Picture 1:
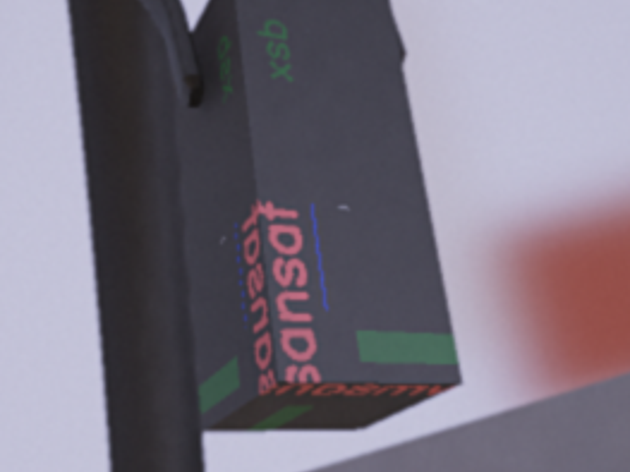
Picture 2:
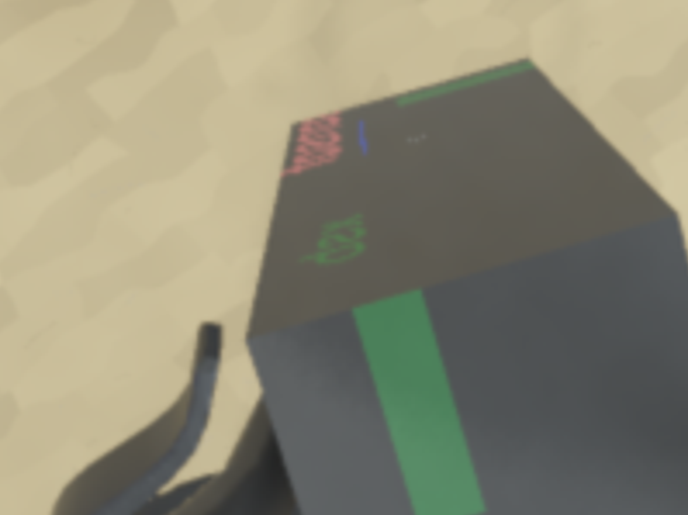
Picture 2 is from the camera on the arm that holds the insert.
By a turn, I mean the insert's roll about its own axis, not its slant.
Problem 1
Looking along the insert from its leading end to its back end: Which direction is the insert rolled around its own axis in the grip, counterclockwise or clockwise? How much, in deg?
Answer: Clockwise, 14.6°
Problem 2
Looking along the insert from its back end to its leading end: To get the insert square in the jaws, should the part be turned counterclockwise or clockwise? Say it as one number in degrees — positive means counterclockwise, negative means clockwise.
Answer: -14.6
